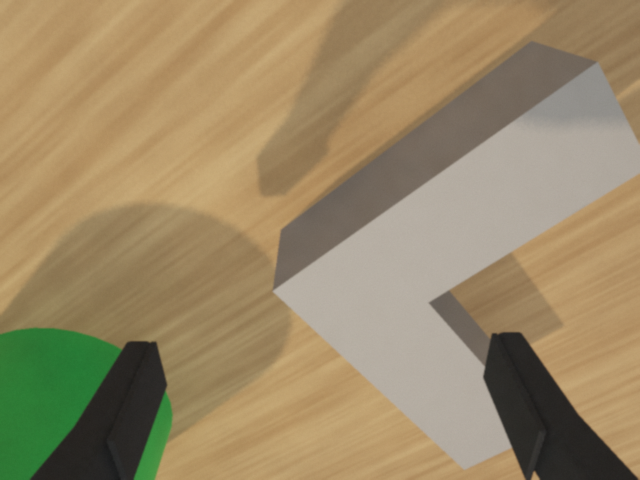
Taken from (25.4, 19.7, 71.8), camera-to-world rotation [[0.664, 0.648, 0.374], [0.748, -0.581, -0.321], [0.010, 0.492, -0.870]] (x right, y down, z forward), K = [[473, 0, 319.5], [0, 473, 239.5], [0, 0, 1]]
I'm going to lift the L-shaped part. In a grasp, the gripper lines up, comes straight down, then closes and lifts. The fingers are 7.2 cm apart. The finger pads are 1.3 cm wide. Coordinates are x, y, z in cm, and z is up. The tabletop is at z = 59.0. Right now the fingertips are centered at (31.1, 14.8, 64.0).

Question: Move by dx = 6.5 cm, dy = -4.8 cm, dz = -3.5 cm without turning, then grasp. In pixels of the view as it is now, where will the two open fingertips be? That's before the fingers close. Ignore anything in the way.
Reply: (244, 455) and (438, 450)

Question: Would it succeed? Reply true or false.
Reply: false

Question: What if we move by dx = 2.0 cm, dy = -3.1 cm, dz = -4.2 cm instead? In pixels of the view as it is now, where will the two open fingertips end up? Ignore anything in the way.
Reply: (185, 351) and (399, 346)

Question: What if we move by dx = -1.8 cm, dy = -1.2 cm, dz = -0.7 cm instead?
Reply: (75, 323) and (390, 316)
